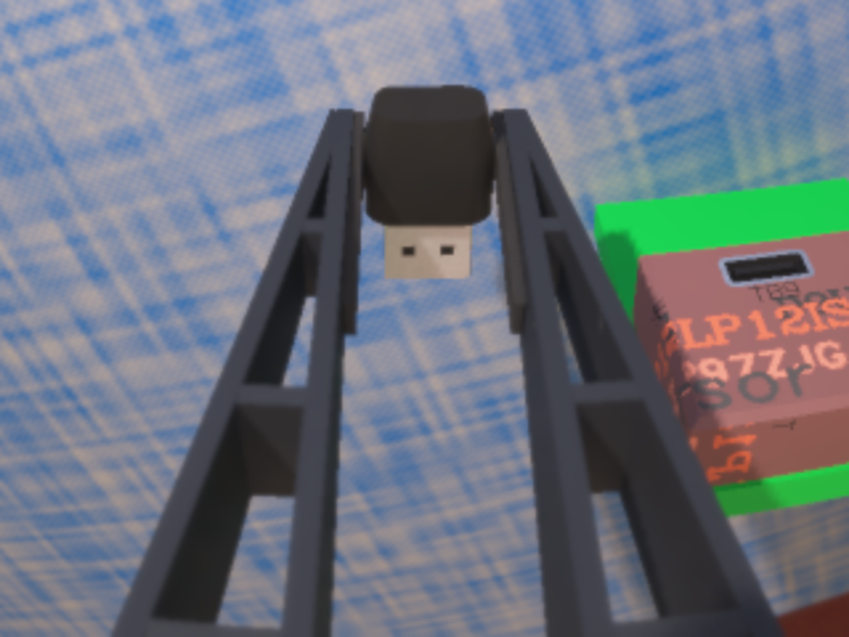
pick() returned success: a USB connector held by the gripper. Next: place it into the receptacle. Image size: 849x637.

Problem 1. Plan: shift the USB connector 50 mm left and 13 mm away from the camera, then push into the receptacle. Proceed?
Not yet. That move goes the wrong way. Swing the USB connector's rear end 3 degrees left and 3 degrees away from the camera, pivoting on its tip. Shift the USB connector 50 mm right and 13 mm away from the camera. Then push it straight in.
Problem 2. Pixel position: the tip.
(427, 268)
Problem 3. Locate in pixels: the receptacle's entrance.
(766, 267)
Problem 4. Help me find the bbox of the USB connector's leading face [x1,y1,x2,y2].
[384, 257, 470, 279]
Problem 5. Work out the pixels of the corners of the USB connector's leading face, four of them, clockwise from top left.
(384, 257), (468, 257), (470, 279), (384, 279)
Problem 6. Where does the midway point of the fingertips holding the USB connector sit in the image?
(428, 126)
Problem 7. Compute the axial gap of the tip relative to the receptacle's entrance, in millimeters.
7 mm
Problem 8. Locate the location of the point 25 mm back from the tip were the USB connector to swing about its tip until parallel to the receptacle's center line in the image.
(421, 124)
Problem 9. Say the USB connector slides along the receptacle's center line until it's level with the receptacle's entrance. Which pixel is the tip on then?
(428, 303)
